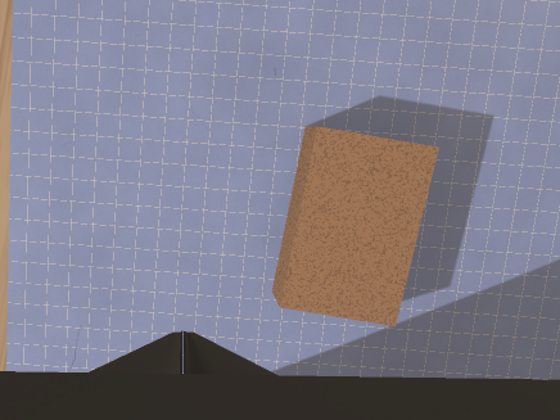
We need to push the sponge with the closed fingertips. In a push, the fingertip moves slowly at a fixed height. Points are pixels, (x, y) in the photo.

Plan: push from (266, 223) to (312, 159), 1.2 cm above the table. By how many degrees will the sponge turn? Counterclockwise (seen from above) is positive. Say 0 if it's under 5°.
-14
